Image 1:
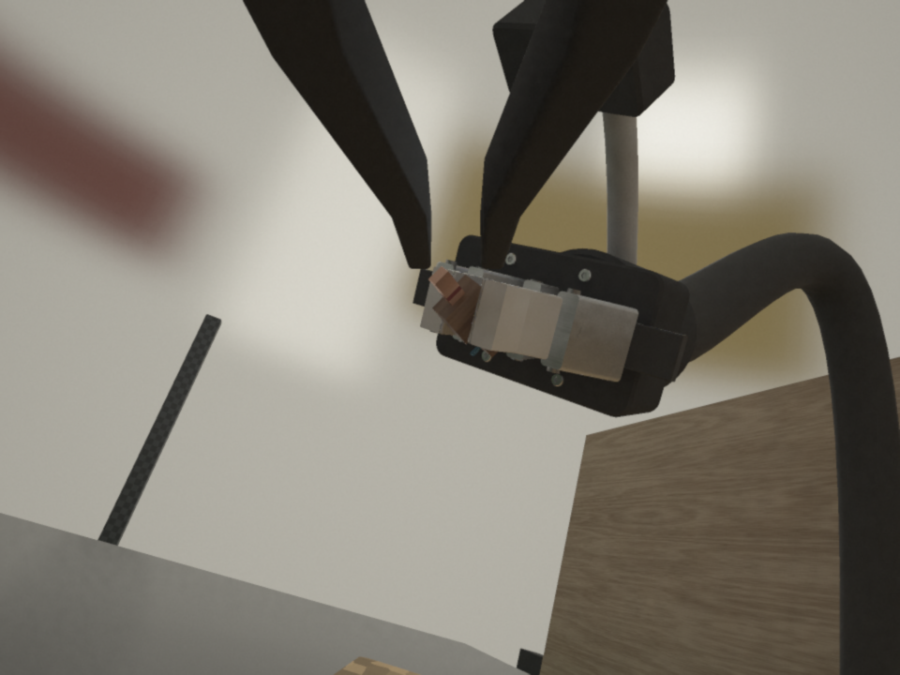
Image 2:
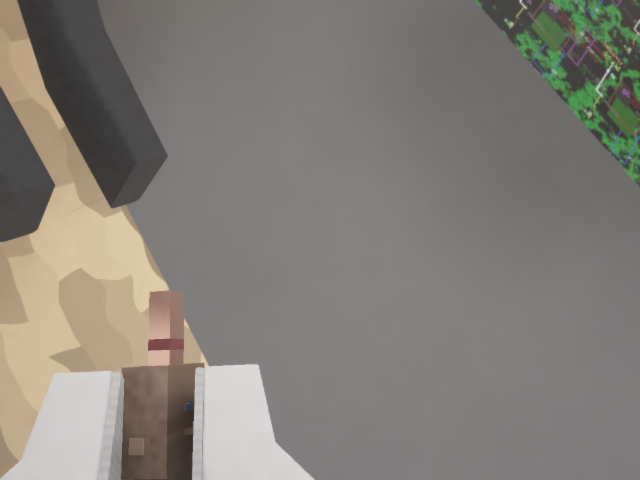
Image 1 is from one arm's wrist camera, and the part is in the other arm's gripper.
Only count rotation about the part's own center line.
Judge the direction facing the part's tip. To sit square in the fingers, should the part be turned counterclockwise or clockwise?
Counterclockwise

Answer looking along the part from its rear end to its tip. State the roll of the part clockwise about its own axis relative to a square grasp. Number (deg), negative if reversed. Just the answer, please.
-19
